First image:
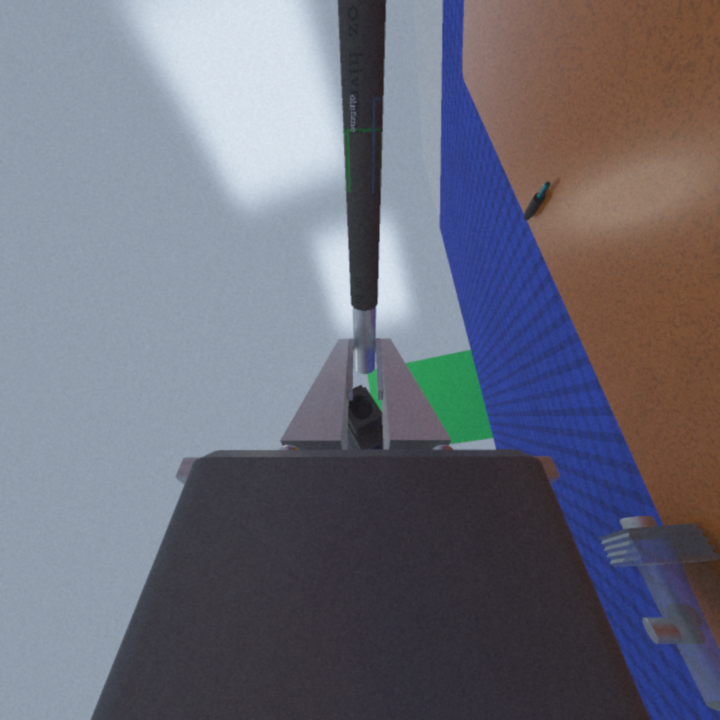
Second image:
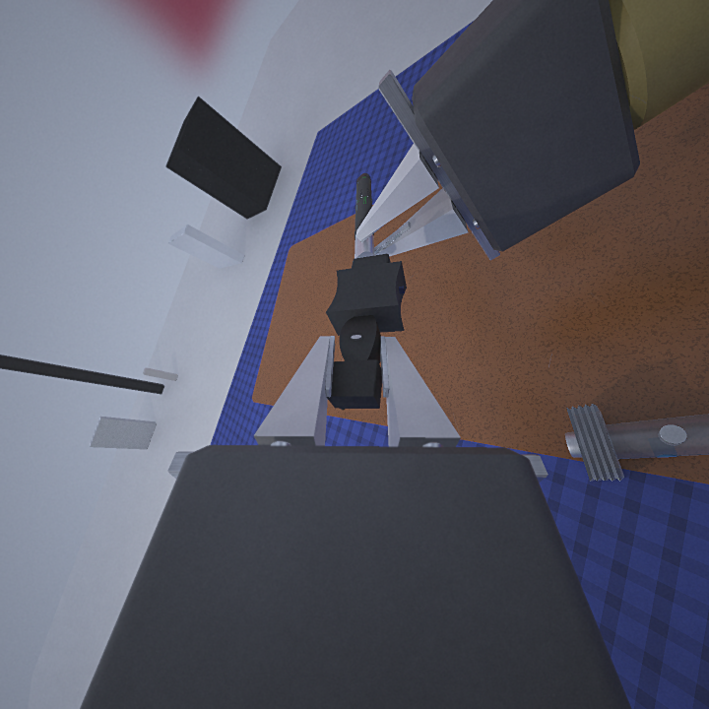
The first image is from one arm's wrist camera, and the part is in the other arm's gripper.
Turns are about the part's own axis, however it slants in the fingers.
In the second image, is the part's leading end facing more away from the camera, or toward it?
Away
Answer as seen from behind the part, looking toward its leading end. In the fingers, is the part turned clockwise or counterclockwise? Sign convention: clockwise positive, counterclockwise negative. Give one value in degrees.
-16.0
